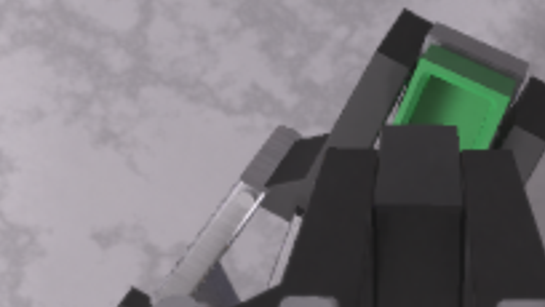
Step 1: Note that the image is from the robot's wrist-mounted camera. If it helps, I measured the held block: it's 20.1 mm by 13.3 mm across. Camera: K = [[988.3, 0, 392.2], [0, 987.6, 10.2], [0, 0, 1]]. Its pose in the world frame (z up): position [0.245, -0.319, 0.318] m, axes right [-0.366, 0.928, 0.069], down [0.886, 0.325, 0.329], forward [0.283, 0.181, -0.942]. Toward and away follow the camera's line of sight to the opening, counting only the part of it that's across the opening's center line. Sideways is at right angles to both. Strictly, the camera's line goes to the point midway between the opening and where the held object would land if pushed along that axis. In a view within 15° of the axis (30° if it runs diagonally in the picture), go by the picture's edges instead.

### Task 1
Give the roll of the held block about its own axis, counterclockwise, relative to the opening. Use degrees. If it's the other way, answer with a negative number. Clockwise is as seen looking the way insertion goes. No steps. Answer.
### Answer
22

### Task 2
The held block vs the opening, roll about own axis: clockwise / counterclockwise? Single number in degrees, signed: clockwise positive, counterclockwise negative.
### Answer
-22

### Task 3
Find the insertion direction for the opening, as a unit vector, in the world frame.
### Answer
[0.00, 0.30, -0.95]

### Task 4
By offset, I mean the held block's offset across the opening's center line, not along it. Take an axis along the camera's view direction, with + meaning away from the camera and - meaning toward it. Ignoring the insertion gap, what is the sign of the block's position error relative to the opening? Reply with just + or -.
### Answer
-

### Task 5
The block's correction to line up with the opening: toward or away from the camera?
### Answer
Away

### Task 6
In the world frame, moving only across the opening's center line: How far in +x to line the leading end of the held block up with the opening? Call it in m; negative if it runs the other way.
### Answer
0.0024

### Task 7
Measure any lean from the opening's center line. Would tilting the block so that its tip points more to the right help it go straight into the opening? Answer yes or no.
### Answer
yes

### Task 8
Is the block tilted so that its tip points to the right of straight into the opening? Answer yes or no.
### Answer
no

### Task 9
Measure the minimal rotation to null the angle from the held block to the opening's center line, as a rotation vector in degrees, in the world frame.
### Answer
[11, 1, 0]

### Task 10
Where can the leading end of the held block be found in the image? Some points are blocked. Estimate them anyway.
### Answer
[418, 176]

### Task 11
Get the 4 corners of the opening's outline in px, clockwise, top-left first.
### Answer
[428, 74], [492, 104], [452, 192], [390, 163]

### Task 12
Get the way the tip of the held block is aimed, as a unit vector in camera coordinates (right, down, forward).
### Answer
[0.03, -0.27, 0.96]

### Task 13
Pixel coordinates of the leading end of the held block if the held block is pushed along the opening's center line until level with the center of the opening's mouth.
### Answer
[444, 123]
